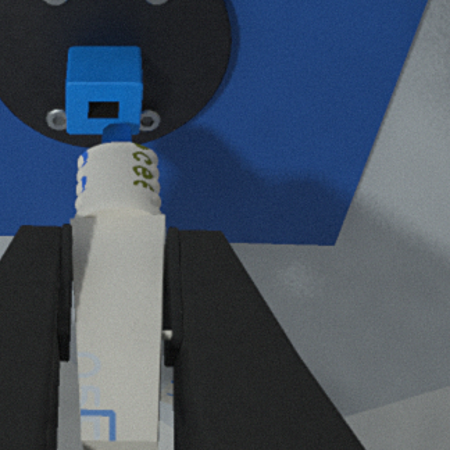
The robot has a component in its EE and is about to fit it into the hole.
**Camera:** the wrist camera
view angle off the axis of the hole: 37.3°
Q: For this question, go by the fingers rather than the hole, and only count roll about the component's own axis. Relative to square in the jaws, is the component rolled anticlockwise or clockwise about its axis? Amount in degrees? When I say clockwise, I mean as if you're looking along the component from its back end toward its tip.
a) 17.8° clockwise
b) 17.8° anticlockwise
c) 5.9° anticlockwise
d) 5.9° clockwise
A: c
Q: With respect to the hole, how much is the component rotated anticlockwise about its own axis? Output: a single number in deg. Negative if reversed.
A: 5.9
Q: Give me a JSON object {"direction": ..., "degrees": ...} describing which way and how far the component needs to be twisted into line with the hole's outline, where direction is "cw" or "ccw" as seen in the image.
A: {"direction": "cw", "degrees": 5.9}
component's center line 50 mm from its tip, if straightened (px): (118,326)
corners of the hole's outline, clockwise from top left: (87,101), (119,101), (118,118), (87,118)
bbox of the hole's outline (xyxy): [87, 101, 119, 118]
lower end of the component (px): (117,126)
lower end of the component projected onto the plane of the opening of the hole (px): (117,122)
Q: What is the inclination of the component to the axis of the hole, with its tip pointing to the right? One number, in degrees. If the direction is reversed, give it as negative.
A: 0.0
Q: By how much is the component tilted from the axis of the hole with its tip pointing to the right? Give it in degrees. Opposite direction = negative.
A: 0.0
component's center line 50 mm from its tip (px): (118,326)
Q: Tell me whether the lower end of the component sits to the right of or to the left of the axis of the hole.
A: right
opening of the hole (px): (103,110)
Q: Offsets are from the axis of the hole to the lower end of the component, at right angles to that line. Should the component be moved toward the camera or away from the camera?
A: toward the camera
